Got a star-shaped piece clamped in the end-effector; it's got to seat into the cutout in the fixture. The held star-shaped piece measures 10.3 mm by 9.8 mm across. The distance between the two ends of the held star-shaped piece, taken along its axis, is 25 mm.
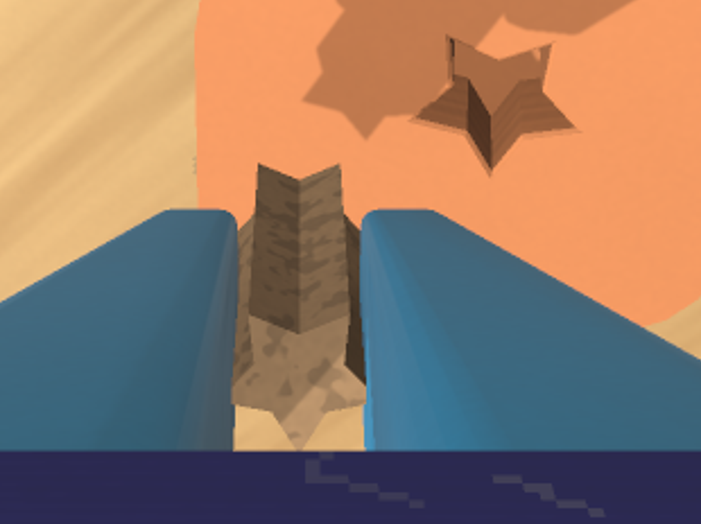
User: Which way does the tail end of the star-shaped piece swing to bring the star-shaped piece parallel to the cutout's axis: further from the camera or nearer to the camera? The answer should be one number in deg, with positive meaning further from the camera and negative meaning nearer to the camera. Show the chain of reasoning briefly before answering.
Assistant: Tip at (299,215)
20 mm back along its center line: (299,339)
If it were straight, that would be at (269,391)
The difference has a component of 49.7 px nearer to the camera
At about 11.79 px/mm, that's 49.7 / 11.79 = 4.2 mm
Its tail end leans asin(4.2 / 20) = 12° that way, so its tip points further from the camera
Final answer: +12
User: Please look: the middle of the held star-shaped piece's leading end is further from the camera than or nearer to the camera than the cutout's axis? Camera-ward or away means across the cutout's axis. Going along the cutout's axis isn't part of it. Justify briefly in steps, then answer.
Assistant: Tip at (299,215), cutout at (496,102)
Gap along the axis ≈ 9.0 mm
Pushed straight in, it lands at (309,151)
Its miss has a component of 64.9 px further from the camera
Scale that way ≈ 10.43 px/mm
Offset = 64.9 / 10.43 = 6.2 mm
Final answer: Further
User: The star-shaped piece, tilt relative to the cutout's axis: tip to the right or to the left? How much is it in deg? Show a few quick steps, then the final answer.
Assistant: Tip at (299,215)
20 mm back along its center line: (299,339)
If it were straight, that would be at (269,391)
The difference has a component of 26.2 px to the right
At about 15.05 px/mm, that's 26.2 / 15.05 = 1.7 mm
Its tail end leans asin(1.7 / 20) = 5° that way, so its tip points to the left
Final answer: 5 deg left
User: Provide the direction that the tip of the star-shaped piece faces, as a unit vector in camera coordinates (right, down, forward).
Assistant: [0.00, -0.24, 0.97]
